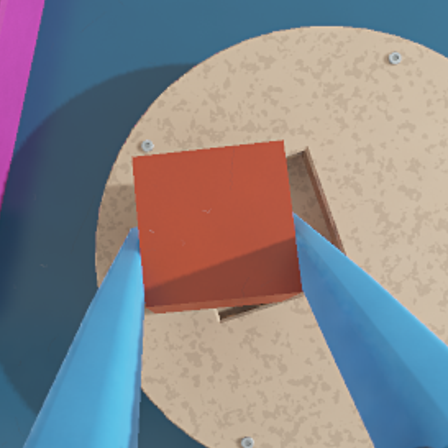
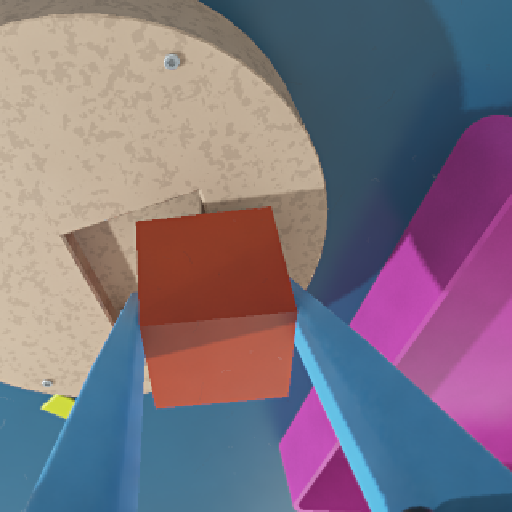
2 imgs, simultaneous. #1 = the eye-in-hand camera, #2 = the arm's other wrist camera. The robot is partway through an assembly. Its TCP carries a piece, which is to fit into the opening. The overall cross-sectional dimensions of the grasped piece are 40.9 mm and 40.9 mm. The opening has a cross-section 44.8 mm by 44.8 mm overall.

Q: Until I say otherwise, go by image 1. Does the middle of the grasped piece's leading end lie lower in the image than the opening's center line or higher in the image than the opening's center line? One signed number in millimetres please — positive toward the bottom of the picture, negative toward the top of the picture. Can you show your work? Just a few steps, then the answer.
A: Leading end at (211, 246), opening at (262, 234)
Gap along the axis ≈ 3.4 mm
Pushed straight in, it lands at (211, 246)
Its miss has a component of 11.4 px toward the bottom of the picture
Scale that way ≈ 2.99 px/mm
Offset = 11.4 / 2.99 = 3.8 mm
So: 3.8
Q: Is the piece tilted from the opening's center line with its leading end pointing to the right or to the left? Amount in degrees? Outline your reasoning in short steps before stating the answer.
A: Leading end at (211, 246)
30 mm back along its center line: (213, 230)
If it were straight, that would be at (212, 240)
The difference has a component of 1.8 px to the right
At about 3.56 px/mm, that's 1.8 / 3.56 = 0.5 mm
Its rear end leans asin(0.5 / 30) = 1° that way, so its leading end points to the left
So: Left, 1°
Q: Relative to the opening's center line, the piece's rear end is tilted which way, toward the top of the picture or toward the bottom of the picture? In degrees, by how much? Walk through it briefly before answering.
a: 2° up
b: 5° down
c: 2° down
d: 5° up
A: Leading end at (211, 246)
30 mm back along its center line: (213, 230)
If it were straight, that would be at (212, 240)
The difference has a component of 9.6 px toward the top of the picture
At about 3.53 px/mm, that's 9.6 / 3.53 = 2.7 mm
Its rear end leans asin(2.7 / 30) = 5° that way, so its leading end points toward the bottom of the picture
So: d
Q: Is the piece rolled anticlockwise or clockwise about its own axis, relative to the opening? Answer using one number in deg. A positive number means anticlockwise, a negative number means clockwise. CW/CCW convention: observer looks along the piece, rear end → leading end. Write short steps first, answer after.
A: Across its leading end, its midline runs from (149, 252) to (273, 239)
Matched to the opening, that would run from (152, 265) to (270, 226)
So it's rolled about 13° clockwise
So: -13
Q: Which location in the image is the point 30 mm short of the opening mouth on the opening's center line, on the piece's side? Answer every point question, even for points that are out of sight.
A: (272, 227)
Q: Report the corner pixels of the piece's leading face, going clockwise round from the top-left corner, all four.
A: (144, 192), (266, 179), (281, 302), (155, 313)
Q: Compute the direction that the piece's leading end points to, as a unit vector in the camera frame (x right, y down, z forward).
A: [0.08, 0.13, 0.99]
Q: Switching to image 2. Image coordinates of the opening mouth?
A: (153, 266)
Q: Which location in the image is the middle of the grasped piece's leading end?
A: (206, 261)
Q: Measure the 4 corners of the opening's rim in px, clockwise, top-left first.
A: (63, 236), (198, 192), (234, 293), (115, 327)
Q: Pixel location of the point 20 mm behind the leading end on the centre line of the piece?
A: (212, 307)
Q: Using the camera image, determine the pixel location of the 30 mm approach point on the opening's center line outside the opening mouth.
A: (158, 330)
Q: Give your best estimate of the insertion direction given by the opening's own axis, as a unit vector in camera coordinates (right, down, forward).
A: [-0.05, -0.71, 0.70]
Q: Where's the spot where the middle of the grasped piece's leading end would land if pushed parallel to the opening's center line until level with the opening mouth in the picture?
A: (204, 255)
